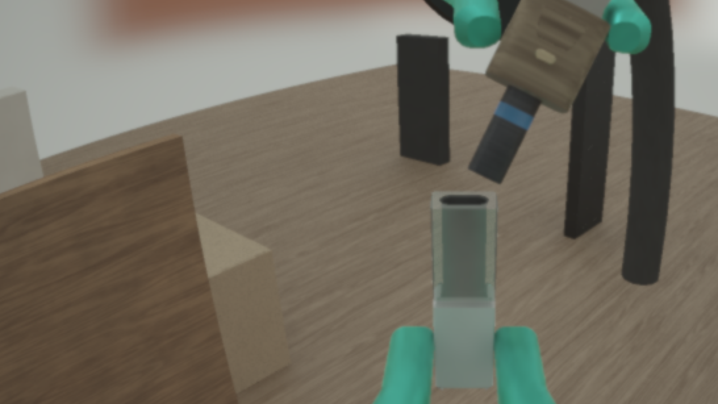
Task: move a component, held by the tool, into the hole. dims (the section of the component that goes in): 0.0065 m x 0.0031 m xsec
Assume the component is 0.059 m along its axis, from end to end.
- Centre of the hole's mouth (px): x=464, y=199
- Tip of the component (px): x=483, y=176
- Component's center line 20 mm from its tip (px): x=535, y=73
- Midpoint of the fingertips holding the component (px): x=555, y=33
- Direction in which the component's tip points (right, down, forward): [-0.44, 0.87, 0.22]
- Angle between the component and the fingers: 65°
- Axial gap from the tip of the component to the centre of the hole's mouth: 1.6 mm
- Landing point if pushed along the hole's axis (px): x=483, y=185
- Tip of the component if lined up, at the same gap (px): x=464, y=191

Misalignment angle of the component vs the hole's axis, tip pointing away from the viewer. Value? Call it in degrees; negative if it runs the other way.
-16

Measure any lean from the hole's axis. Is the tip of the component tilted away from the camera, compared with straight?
No

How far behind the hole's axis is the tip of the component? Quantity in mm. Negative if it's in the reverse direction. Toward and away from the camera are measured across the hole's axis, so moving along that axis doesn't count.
6.8

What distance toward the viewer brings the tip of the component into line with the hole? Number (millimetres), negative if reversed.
6.8

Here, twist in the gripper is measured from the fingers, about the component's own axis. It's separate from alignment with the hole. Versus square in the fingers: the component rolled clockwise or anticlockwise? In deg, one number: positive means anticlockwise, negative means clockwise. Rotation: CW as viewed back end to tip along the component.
-1

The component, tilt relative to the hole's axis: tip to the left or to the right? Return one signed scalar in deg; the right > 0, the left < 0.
-26

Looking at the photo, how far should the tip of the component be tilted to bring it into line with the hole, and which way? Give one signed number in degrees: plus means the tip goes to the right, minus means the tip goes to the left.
26°
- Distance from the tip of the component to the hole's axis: 7.6 mm
